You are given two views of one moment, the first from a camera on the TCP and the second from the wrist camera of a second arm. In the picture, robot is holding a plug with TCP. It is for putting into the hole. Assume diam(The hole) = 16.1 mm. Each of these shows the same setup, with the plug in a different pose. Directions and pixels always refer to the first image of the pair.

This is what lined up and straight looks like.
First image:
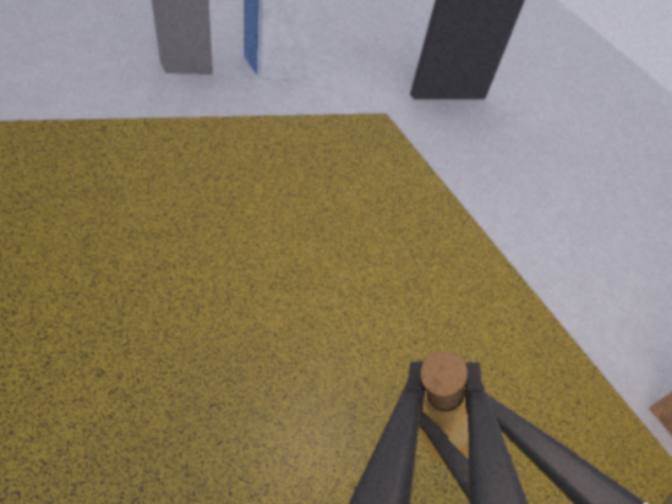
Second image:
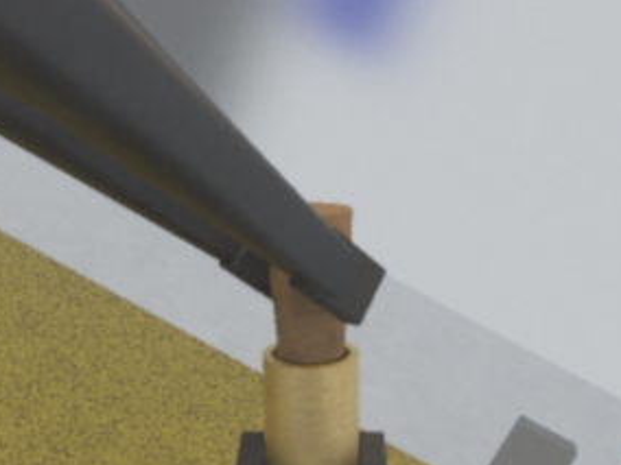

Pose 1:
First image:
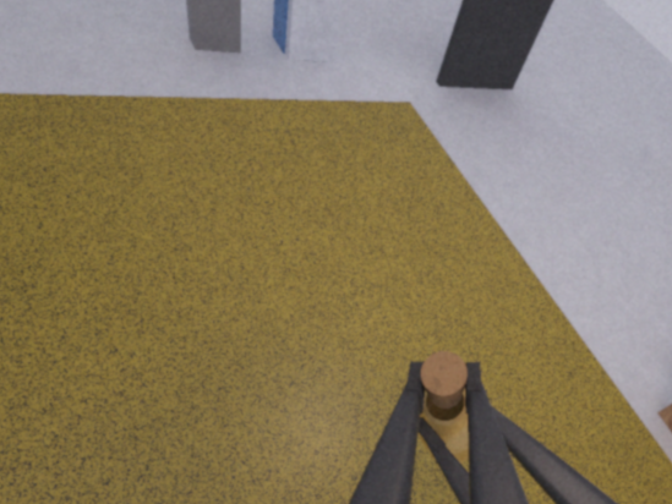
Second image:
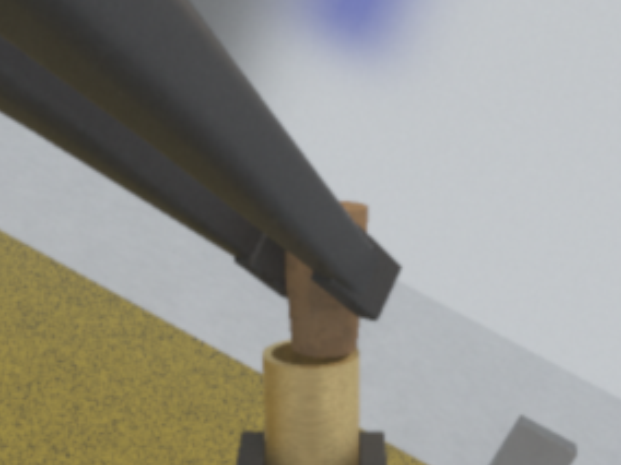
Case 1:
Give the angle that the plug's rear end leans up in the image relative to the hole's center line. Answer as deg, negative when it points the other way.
1

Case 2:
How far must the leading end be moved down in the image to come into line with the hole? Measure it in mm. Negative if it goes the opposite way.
4

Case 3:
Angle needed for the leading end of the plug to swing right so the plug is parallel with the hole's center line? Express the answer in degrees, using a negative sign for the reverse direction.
0
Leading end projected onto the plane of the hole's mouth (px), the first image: (445, 392)
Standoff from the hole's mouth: 0 mm

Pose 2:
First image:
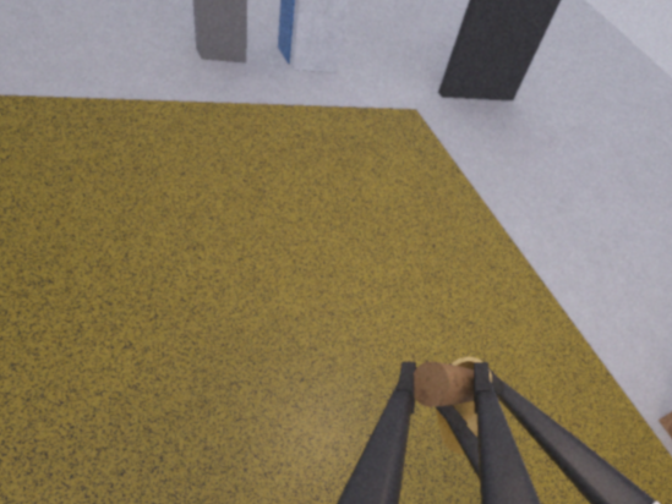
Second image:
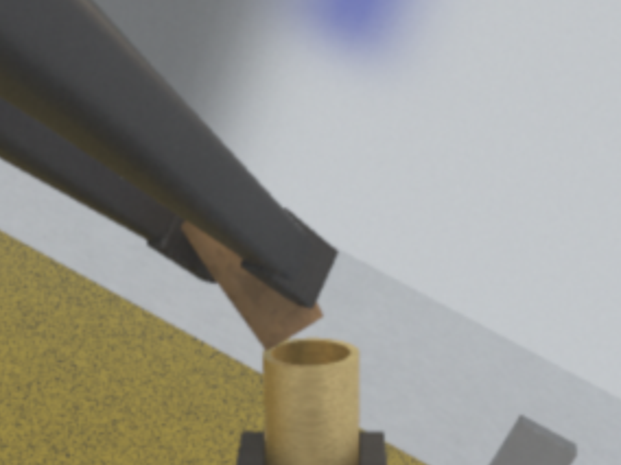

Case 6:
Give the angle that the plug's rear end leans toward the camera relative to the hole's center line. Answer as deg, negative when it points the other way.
16

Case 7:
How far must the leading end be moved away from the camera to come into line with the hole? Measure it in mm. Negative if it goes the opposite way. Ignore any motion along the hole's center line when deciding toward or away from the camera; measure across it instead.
4

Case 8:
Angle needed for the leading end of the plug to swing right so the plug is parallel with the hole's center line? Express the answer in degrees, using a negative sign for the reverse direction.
-29
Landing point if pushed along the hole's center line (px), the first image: (468, 388)
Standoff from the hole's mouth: 5 mm

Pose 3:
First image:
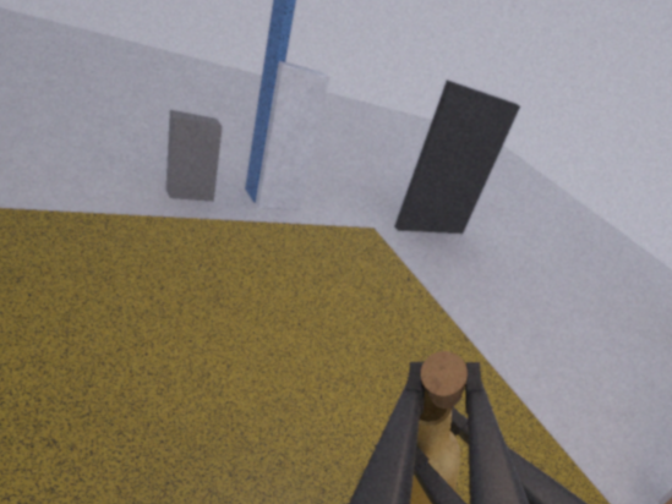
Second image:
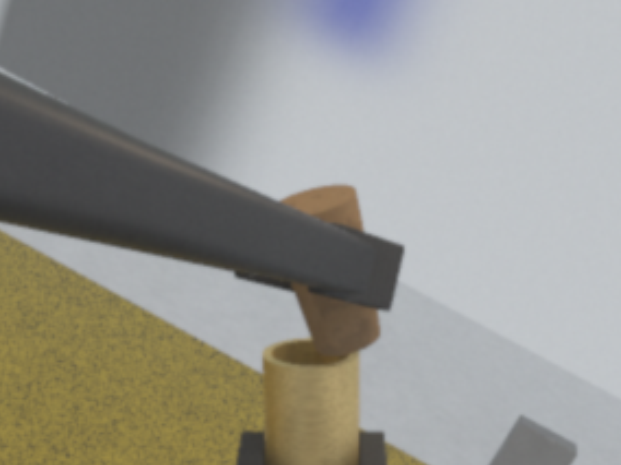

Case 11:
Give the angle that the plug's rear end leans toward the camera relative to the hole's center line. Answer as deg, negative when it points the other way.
16

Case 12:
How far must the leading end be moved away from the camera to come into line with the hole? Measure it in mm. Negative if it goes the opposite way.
-4

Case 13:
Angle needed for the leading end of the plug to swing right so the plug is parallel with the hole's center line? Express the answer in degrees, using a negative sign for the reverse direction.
-3
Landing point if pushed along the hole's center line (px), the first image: (445, 396)
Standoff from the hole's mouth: 4 mm

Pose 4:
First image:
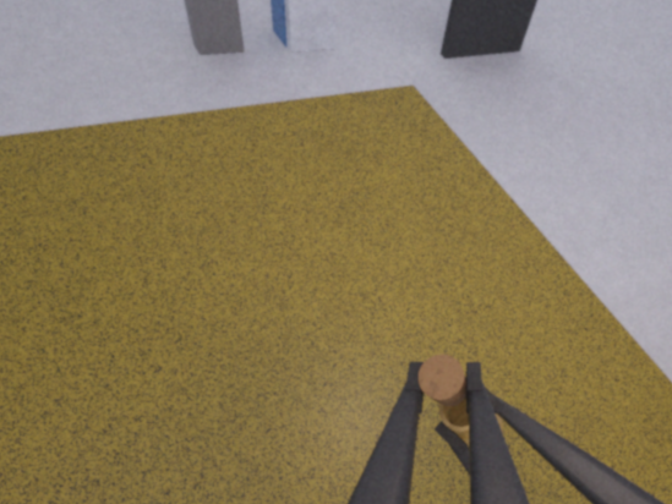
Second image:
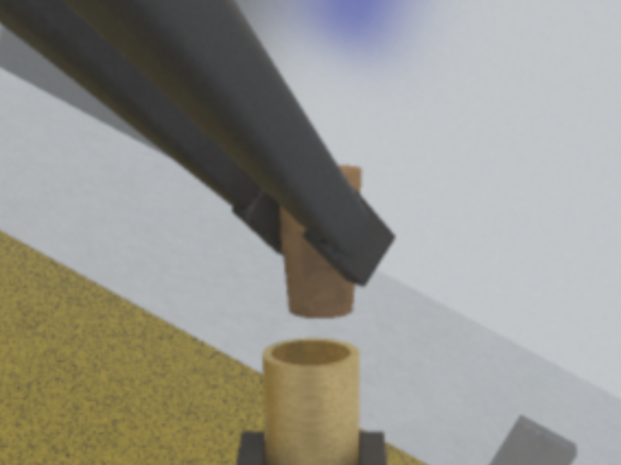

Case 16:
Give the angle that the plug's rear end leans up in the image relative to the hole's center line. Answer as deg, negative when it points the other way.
0

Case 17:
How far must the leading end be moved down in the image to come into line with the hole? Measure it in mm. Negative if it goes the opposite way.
6

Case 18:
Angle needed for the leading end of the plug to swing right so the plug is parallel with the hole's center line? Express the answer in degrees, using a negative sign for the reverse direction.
0
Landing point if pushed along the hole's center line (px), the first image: (452, 393)
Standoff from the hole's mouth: 7 mm
